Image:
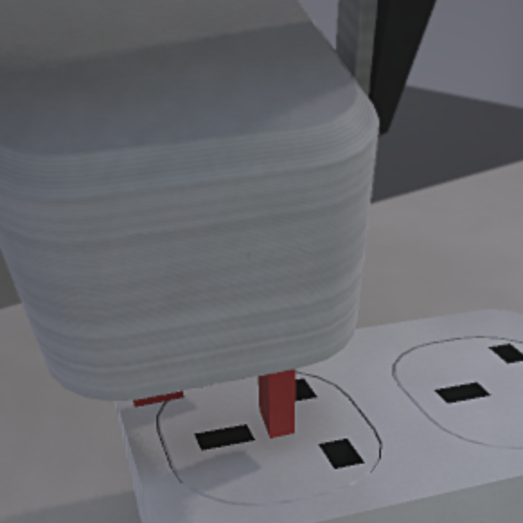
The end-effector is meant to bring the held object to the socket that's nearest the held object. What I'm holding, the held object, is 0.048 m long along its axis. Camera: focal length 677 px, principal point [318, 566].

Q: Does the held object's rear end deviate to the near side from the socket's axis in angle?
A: Yes
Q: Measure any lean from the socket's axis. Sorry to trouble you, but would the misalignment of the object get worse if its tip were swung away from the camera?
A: Yes
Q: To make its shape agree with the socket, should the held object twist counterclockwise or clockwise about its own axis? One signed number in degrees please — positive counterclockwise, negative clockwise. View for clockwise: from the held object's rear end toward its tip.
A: 2.1
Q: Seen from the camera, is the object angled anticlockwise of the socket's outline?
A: No
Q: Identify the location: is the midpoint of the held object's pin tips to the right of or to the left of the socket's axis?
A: Left
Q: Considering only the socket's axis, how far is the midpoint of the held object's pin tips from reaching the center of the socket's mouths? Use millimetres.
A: 7.9 mm
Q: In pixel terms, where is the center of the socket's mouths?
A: [266, 429]
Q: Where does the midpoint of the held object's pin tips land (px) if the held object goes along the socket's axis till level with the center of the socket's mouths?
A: [207, 428]
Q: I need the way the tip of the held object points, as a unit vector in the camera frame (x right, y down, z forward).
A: [-0.04, 0.51, 0.86]
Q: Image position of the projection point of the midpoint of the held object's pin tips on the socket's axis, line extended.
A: [264, 388]
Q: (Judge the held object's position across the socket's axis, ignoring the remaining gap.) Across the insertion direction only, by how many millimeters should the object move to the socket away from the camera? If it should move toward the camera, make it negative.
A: -1.4 mm
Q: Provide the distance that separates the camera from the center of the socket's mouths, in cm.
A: 12.0 cm
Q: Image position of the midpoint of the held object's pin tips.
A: [202, 387]
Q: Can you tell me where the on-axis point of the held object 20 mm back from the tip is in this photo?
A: [188, 281]
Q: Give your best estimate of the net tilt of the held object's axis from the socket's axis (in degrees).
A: 15.3
